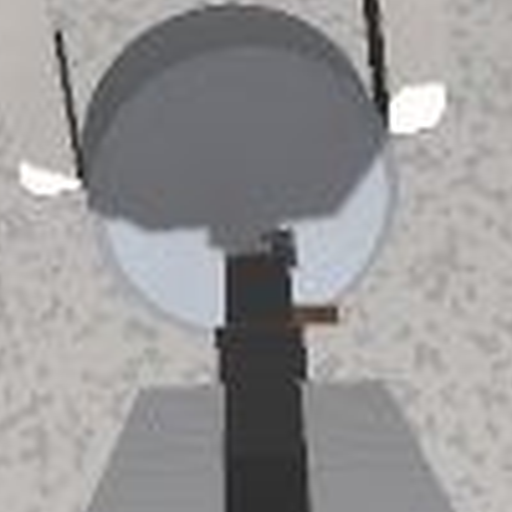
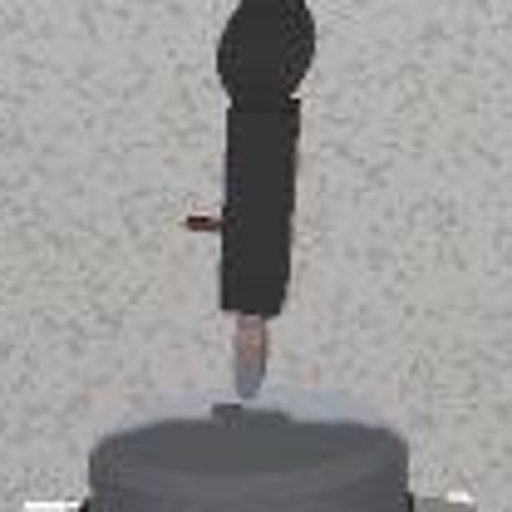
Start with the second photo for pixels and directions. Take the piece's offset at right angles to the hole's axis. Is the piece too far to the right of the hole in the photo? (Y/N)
Y
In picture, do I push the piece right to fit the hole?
No
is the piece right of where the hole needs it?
yes
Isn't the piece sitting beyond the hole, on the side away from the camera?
No
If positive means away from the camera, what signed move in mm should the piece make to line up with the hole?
+1.6 mm
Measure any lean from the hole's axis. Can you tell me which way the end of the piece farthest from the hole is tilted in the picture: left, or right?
Right
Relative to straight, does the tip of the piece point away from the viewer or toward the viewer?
away
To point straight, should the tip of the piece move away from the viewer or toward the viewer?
toward
